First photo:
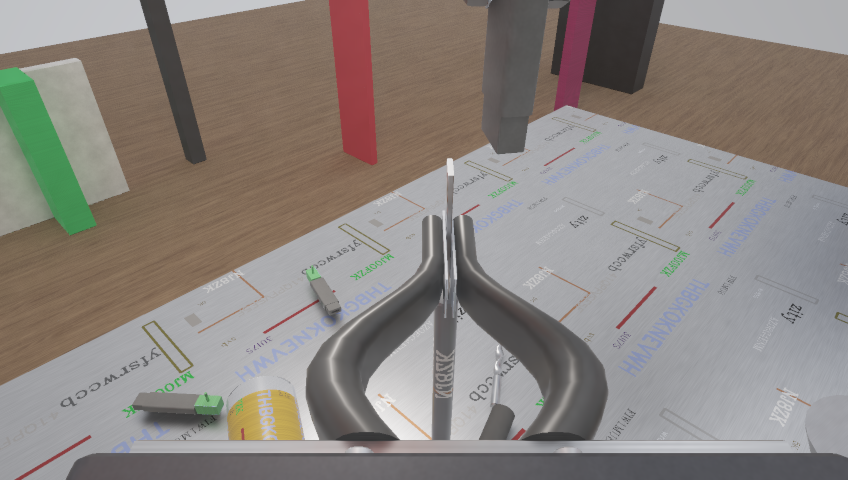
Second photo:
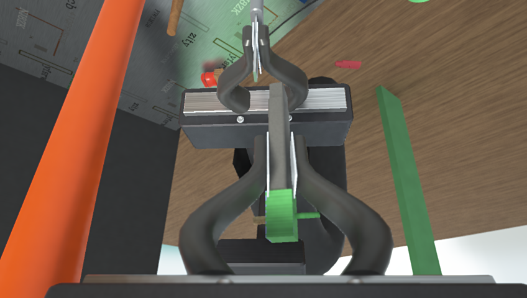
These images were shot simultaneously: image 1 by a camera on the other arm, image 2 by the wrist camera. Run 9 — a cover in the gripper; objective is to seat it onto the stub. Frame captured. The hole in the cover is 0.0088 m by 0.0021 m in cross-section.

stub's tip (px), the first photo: [450, 166]
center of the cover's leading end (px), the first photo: [501, 140]
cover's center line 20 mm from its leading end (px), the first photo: [511, 53]
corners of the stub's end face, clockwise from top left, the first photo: [446, 158], [452, 158], [454, 175], [447, 175]
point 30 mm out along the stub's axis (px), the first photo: [454, 40]
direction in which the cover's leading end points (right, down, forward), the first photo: [-0.01, 0.79, 0.61]
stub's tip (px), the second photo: [255, 77]
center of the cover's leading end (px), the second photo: [278, 90]
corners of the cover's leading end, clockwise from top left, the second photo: [269, 83], [282, 81], [287, 97], [275, 99]
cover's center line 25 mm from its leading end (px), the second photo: [279, 134]
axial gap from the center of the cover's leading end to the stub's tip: 7.9 mm
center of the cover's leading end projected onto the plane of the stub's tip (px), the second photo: [278, 77]
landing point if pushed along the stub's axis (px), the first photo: [498, 169]
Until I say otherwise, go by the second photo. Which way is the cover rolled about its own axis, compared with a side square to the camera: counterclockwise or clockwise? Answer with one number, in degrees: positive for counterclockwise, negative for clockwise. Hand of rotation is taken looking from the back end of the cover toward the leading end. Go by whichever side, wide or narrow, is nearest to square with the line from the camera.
11
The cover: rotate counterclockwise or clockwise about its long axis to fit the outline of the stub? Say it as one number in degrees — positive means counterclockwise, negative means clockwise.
-10
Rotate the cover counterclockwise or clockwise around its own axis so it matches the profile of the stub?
clockwise
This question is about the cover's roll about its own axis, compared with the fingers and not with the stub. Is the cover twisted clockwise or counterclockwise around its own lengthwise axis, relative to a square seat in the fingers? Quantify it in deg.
14 degrees counterclockwise
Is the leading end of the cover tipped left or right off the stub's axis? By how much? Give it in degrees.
0 degrees
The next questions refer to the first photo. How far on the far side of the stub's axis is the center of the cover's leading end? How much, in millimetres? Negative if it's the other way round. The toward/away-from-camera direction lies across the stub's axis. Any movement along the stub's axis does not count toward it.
-0.1
